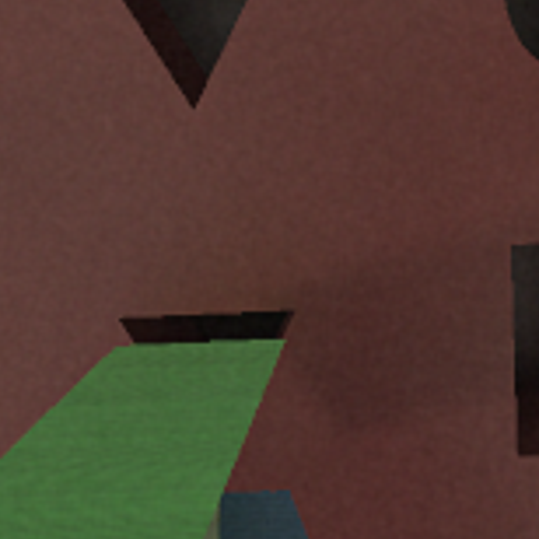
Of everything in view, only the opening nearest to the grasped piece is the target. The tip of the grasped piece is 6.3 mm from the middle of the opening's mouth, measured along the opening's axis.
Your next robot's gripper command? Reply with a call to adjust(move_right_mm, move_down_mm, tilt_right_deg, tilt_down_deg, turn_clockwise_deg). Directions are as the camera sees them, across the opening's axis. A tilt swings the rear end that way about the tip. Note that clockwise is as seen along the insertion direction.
adjust(0.0, -0.9, 1, 0, 0)

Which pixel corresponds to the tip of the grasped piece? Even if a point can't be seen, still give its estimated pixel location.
(204, 390)

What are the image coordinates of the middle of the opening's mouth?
(210, 365)

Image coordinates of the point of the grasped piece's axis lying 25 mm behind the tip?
(171, 446)

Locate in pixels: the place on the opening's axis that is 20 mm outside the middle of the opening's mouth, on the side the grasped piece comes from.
(189, 404)

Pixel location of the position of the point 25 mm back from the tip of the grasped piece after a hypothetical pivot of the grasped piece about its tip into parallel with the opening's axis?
(174, 446)

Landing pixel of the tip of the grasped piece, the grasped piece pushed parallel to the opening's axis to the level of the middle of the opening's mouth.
(211, 378)
